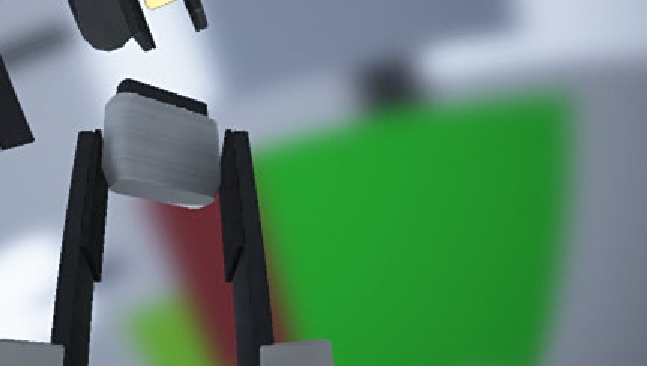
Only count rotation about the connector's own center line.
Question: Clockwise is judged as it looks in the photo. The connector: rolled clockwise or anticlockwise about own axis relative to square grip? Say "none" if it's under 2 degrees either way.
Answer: Clockwise
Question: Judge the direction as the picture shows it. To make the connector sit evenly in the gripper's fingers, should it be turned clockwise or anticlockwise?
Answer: Anticlockwise
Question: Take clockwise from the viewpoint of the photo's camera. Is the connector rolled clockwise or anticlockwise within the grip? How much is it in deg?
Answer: Clockwise, 30 degrees
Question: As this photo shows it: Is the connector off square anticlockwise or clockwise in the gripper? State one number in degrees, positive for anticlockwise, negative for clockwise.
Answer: -30
